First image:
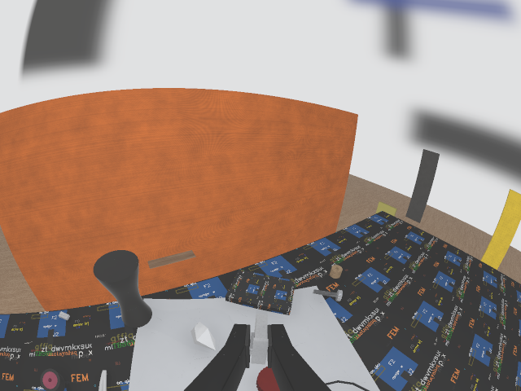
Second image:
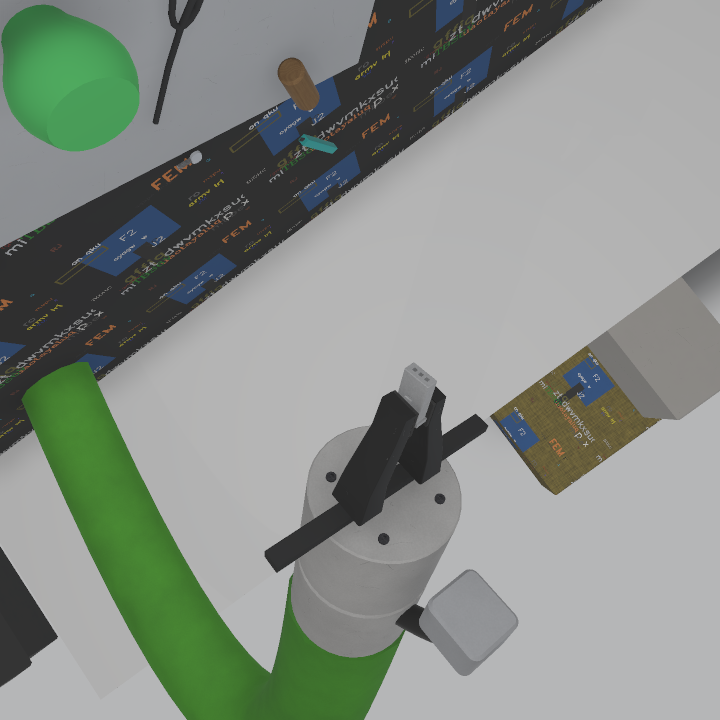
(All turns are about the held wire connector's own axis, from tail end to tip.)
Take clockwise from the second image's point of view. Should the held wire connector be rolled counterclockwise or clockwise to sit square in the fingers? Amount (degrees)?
Clockwise, 5°
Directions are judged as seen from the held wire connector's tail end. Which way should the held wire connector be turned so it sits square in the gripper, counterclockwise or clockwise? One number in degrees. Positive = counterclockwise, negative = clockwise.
5
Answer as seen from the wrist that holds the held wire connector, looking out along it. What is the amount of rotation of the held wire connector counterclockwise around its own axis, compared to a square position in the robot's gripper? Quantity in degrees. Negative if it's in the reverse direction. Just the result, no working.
-5
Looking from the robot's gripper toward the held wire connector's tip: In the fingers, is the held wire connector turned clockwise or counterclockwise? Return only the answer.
Clockwise
